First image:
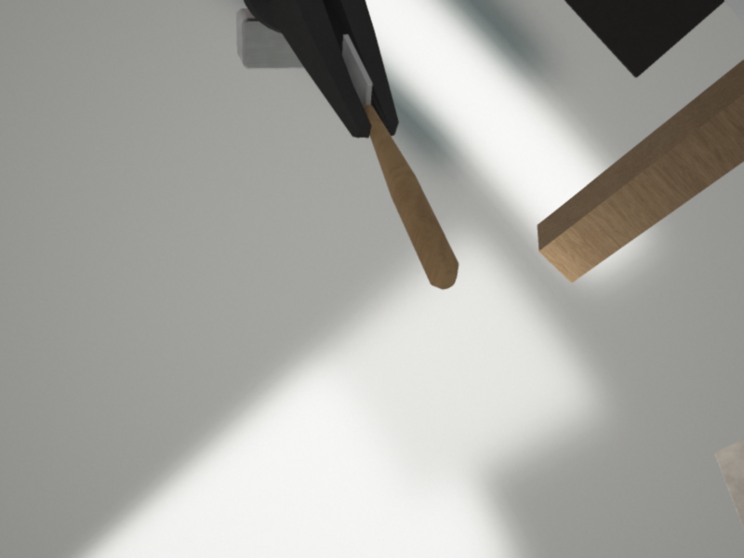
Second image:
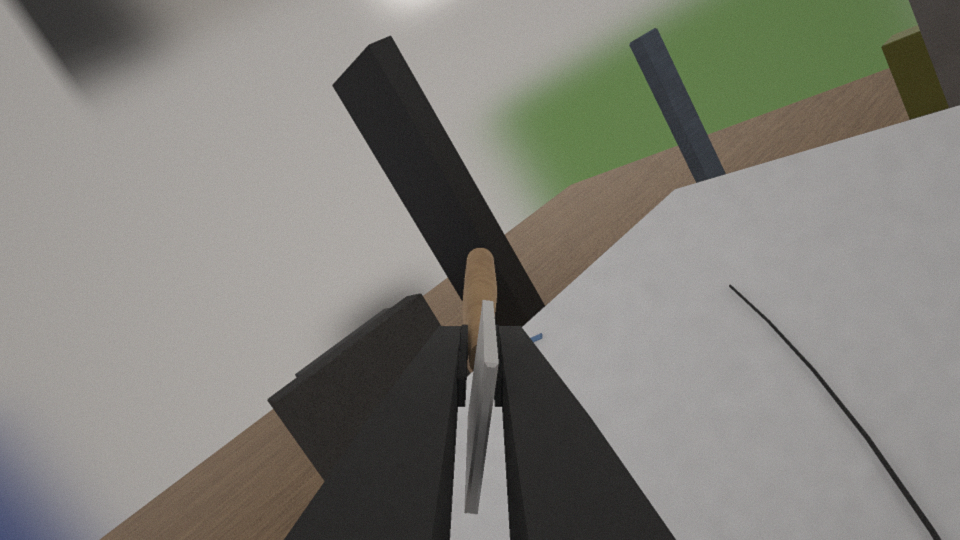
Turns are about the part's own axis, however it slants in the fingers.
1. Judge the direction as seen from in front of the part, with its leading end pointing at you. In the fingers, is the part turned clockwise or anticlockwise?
anticlockwise
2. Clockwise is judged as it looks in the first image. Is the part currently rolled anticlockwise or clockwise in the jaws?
anticlockwise
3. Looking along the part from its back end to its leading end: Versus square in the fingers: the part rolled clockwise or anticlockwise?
clockwise
